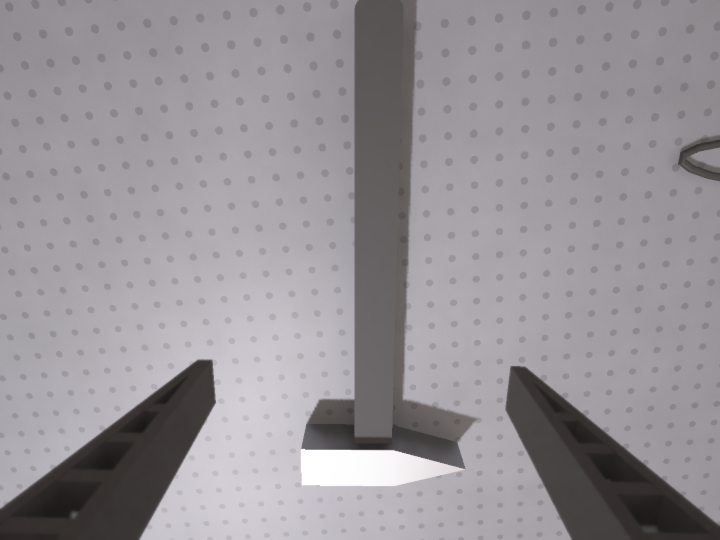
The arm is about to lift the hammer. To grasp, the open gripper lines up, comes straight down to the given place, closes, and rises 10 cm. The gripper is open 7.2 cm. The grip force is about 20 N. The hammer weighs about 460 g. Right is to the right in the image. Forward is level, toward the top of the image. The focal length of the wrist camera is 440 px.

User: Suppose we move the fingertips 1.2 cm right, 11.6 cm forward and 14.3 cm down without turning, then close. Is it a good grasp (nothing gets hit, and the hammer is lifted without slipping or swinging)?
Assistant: No.
